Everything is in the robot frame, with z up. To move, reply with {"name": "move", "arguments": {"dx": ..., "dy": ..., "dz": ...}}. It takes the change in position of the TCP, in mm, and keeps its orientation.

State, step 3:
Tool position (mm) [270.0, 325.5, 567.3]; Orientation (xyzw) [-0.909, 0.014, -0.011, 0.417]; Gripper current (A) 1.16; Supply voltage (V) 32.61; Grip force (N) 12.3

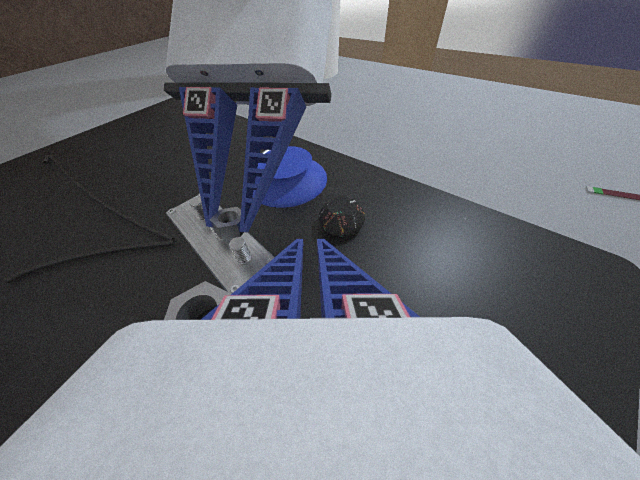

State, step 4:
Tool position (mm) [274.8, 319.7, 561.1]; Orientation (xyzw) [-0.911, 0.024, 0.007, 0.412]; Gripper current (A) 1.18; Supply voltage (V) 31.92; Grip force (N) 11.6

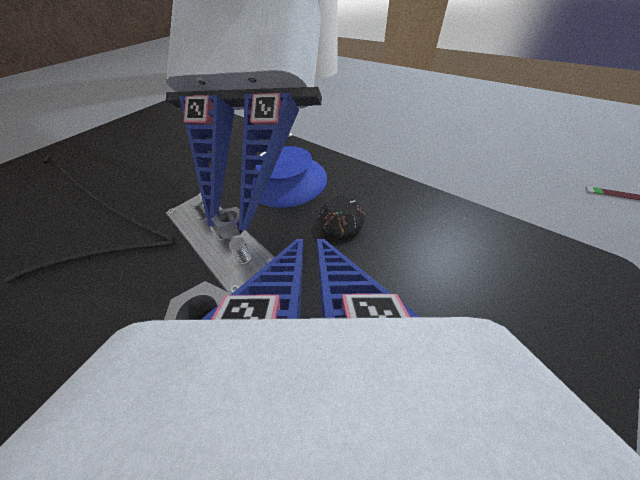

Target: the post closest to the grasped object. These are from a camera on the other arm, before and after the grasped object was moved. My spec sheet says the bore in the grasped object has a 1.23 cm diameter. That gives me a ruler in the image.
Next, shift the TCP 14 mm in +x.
{"name": "move", "arguments": {"dx": 14.0, "dy": 0.0, "dz": 0.0}}
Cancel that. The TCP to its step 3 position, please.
{"name": "move", "arguments": {"dx": -4.8, "dy": 5.8, "dz": 6.2}}
